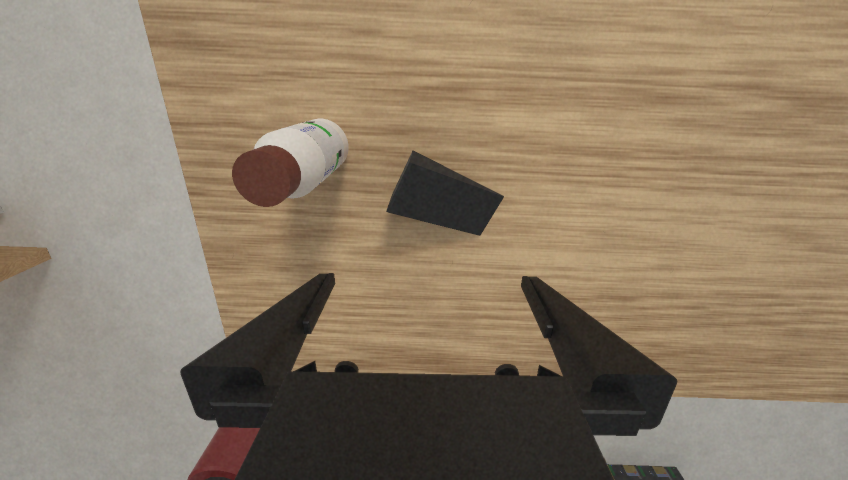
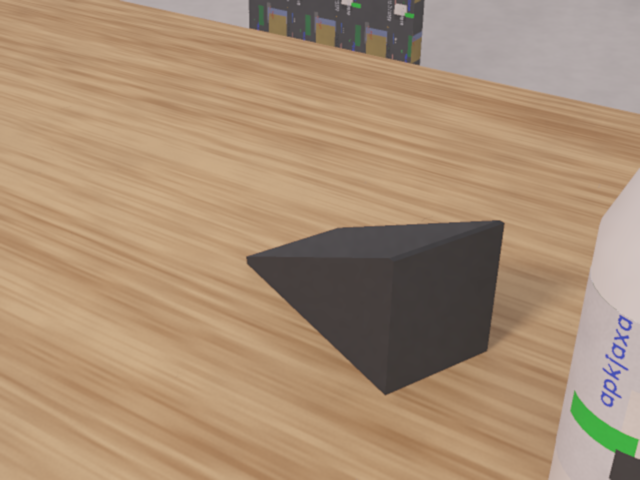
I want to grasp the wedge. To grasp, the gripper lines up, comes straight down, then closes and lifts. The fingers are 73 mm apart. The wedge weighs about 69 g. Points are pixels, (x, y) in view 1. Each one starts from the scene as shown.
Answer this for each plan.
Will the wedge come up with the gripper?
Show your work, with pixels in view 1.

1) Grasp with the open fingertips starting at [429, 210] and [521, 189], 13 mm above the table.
Way in: a finger hits the wedge at [423, 217].
Answer: No.

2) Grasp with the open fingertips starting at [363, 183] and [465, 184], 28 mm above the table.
Way in: clear.
The fingers overlap it by 16 mm from their tips.
They meet a corner or a slope.
That's too steep for friction to hold.
Answer: No.
